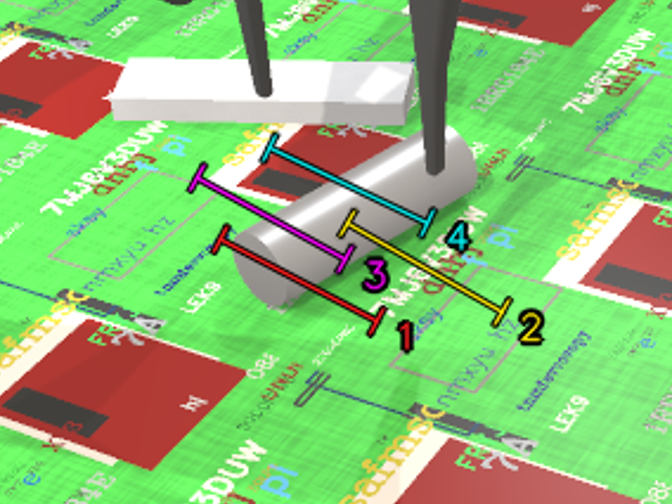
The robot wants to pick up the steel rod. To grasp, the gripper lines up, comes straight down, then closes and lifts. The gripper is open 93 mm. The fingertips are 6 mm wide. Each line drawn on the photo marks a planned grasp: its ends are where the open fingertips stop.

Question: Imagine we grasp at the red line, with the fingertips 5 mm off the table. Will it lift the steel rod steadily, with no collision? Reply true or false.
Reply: false
